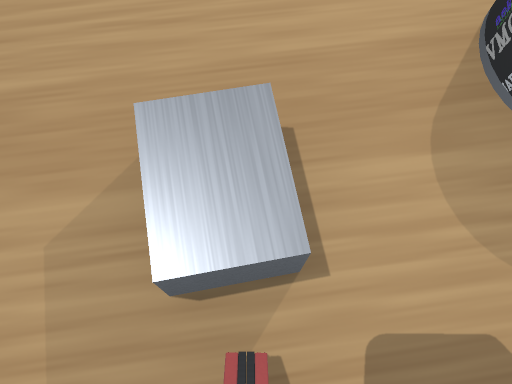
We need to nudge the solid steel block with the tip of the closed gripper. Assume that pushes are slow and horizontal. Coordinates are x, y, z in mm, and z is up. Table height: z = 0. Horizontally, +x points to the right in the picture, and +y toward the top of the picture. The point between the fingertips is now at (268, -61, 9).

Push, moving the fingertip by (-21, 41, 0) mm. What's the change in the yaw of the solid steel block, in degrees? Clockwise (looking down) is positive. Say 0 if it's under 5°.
24
